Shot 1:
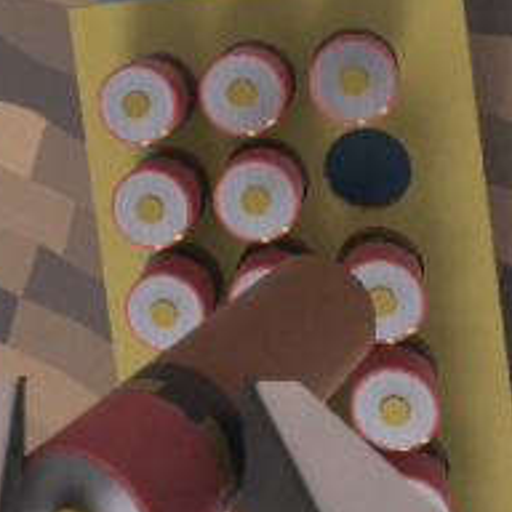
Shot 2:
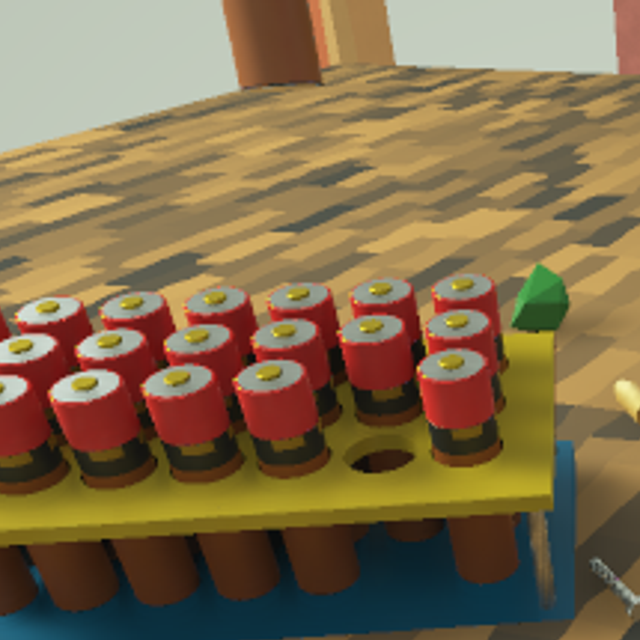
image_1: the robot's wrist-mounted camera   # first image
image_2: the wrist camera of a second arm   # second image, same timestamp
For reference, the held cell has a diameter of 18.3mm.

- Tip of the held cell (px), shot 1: [318, 311]
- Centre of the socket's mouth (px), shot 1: [367, 170]
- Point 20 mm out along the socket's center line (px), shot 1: [367, 187]
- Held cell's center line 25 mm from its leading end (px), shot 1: [248, 376]
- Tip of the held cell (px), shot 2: [282, 89]
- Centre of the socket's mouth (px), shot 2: [381, 453]
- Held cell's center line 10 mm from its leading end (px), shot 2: [272, 38]
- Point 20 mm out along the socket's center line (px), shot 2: [365, 386]
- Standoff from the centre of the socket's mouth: 90.1 mm
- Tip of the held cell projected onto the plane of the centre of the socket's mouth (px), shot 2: [367, 439]
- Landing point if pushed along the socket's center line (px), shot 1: [335, 192]
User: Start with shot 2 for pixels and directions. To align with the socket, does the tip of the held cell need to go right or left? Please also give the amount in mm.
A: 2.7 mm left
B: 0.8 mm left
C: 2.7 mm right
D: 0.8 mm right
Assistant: C
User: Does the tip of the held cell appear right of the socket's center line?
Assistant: No
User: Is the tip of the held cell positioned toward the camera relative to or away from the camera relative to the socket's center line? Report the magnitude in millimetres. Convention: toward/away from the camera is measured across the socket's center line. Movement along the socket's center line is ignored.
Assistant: Away, 8.7 mm
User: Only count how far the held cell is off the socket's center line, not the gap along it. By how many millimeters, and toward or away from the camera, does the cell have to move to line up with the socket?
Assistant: 8.7 mm toward the camera.
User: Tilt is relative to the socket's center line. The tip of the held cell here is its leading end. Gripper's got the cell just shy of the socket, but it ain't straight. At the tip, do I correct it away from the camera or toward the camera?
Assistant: Away
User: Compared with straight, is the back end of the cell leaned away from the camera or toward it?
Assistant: Away from the camera
